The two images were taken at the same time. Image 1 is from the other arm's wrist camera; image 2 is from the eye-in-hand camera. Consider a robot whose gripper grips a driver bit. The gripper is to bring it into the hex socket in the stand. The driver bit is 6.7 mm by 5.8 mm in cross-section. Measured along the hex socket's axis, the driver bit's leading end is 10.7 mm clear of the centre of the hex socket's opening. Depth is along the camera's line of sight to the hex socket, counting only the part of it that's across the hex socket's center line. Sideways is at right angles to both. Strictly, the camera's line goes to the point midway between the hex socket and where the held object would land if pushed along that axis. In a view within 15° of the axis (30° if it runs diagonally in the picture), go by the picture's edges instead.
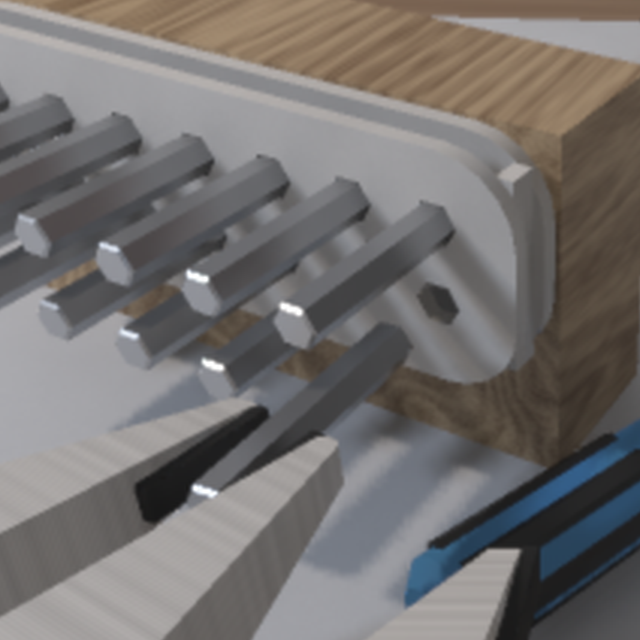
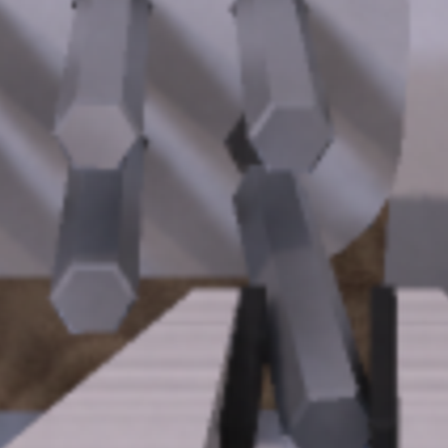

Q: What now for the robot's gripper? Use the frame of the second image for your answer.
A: Swing the driver bit's tail end 3 degrees left, pivoting on its leading end. Turn it 4 degrees clockwise, as seen from its tail end. Then push it straight in.
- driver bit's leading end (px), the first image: [394, 340]
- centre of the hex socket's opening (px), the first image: [438, 303]
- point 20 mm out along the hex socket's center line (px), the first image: [351, 376]
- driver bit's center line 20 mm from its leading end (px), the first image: [304, 422]
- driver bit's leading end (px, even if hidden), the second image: [269, 192]
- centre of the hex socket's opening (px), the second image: [262, 143]
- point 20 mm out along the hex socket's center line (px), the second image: [275, 243]
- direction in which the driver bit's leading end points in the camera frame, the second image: [-0.17, -0.22, 0.96]
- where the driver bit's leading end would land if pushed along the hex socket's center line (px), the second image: [262, 143]
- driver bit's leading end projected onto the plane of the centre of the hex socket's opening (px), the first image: [438, 303]

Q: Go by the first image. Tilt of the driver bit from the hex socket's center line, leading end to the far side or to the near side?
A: far side

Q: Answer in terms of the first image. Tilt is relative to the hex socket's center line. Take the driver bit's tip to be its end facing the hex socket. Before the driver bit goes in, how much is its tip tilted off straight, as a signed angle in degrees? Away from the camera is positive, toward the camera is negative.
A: +3°
